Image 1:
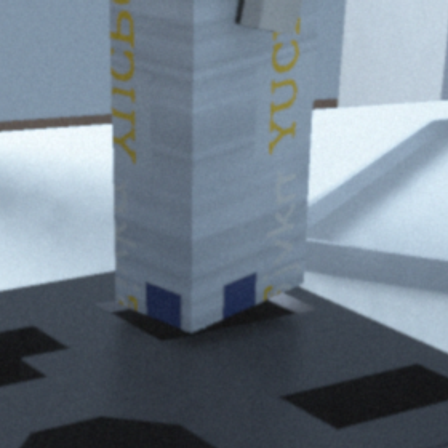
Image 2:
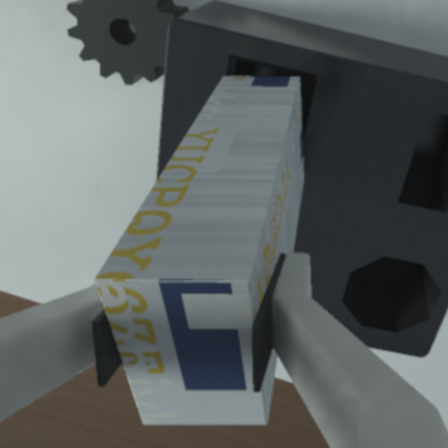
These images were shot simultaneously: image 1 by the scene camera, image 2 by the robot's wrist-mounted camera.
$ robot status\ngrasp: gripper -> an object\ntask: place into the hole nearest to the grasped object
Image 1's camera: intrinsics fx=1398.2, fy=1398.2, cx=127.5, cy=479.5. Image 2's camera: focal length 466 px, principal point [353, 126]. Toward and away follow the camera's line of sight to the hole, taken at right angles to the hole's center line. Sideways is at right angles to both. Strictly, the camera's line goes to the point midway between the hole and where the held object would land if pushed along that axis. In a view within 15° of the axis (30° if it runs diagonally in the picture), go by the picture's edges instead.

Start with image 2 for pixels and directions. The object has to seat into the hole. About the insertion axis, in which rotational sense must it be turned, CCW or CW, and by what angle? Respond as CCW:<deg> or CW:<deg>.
CW:12
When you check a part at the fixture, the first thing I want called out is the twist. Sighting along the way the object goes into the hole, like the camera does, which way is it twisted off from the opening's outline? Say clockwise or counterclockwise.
counterclockwise
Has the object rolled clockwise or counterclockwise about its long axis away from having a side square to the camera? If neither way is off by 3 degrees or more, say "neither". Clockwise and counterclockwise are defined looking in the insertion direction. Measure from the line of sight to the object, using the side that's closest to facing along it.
Counterclockwise
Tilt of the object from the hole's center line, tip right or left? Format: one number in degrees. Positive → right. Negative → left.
-4
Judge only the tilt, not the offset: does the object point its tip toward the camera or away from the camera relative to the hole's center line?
Toward
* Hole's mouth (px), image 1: [205, 306]
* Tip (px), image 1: [210, 293]
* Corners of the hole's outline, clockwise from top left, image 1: [106, 304], [242, 279], [305, 308], [164, 337]
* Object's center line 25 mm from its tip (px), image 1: [212, 185]
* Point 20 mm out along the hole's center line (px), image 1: [209, 219]
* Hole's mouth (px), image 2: [263, 124]
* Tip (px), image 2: [266, 130]
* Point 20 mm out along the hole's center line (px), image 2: [249, 152]
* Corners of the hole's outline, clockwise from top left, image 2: [234, 61], [310, 79], [289, 181], [219, 166]
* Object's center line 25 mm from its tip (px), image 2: [251, 173]
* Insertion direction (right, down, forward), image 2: [0.03, -0.40, 0.92]
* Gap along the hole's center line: 4 mm
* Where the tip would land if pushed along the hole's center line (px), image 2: [268, 125]
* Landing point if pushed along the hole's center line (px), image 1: [210, 308]
